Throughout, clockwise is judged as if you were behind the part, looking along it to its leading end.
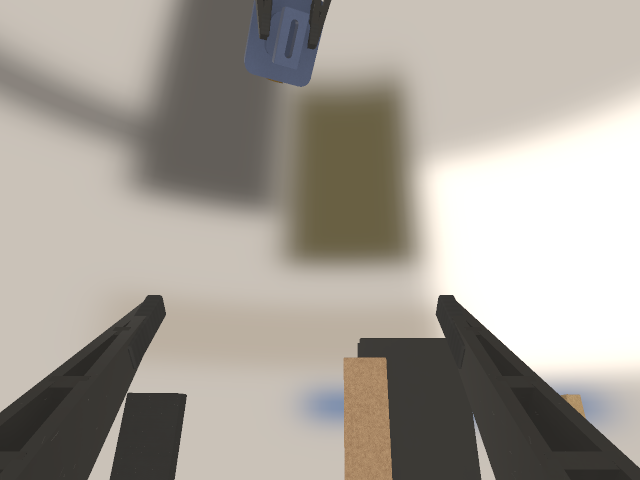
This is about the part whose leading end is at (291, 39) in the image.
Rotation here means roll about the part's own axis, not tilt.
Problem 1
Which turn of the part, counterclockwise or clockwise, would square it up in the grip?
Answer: Clockwise
